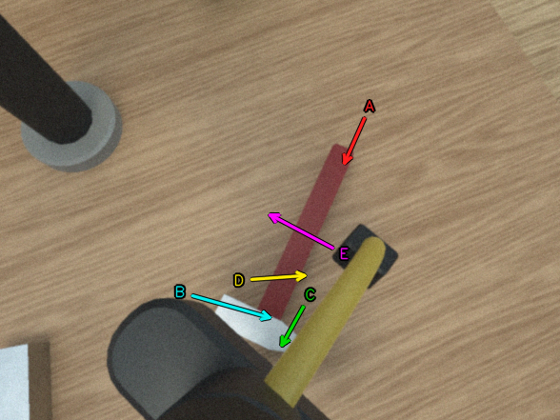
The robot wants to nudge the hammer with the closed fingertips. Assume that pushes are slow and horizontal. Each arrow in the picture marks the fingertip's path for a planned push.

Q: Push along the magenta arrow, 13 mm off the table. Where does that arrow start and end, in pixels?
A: From [332, 247] to [270, 214]

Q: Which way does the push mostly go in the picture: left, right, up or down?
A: left

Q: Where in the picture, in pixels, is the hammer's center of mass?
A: [264, 315]

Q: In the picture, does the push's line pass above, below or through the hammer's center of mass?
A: Above it

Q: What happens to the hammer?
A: It slides, and turns counterclockwise by about 30° (seen from above).
